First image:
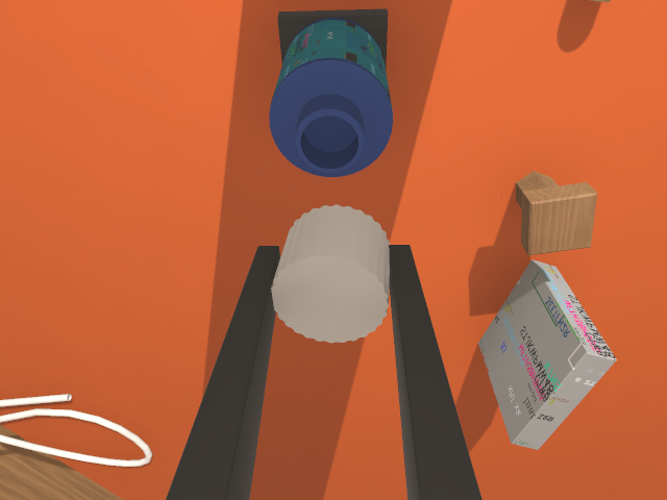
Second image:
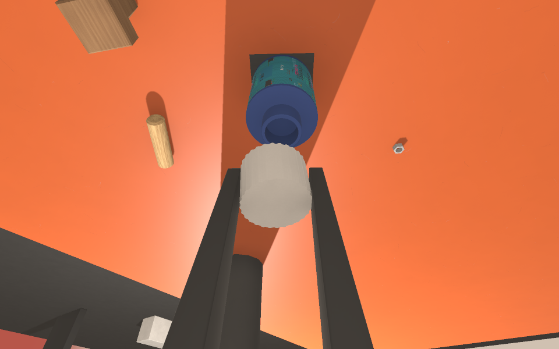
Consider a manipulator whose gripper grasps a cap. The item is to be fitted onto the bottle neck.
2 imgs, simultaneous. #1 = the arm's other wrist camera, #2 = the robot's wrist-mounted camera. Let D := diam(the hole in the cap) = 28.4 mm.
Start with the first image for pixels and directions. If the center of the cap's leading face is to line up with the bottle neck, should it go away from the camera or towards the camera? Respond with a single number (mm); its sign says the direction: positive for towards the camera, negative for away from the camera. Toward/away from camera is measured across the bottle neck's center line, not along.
10.3

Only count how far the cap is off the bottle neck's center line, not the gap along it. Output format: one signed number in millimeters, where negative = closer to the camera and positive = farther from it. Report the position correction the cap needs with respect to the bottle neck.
-10.3
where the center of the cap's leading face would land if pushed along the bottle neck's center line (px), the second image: (275, 119)
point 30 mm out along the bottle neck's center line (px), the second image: (281, 160)
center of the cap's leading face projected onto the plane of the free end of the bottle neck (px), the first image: (340, 167)
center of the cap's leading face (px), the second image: (273, 169)
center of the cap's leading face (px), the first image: (337, 249)
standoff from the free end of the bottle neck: 51.4 mm
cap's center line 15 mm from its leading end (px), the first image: (332, 279)
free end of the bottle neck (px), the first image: (329, 143)
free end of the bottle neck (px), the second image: (281, 133)
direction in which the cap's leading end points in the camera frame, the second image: [-0.07, -0.67, 0.74]

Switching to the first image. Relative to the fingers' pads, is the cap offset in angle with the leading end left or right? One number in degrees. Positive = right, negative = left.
5
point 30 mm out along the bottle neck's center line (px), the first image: (327, 184)

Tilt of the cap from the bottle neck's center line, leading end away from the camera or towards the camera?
away
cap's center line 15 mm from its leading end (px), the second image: (275, 189)

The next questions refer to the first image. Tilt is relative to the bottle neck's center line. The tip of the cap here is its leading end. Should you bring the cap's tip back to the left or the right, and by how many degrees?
The left, 5°

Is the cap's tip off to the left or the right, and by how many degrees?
The right, 5°

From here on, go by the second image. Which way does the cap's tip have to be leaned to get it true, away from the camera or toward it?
Away

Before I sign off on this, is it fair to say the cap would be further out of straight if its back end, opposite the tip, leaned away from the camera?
Yes

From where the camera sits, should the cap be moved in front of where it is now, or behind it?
behind

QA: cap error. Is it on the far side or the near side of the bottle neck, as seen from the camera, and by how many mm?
Near side, 10.4 mm
